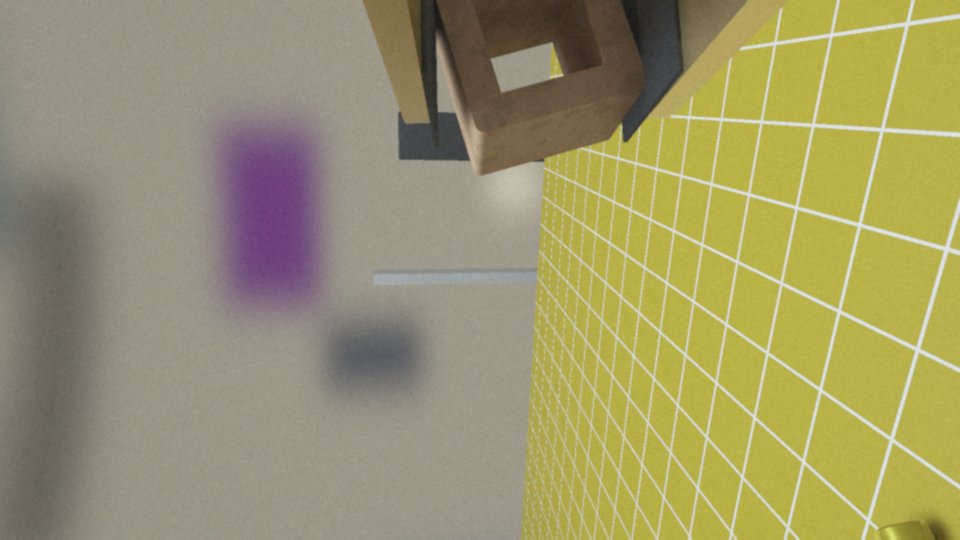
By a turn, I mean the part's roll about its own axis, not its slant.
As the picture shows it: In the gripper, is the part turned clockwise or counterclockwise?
Counterclockwise
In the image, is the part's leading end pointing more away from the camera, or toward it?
Away
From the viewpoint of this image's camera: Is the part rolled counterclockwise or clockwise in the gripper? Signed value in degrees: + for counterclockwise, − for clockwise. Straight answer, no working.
15
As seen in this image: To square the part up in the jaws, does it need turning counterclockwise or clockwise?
Clockwise
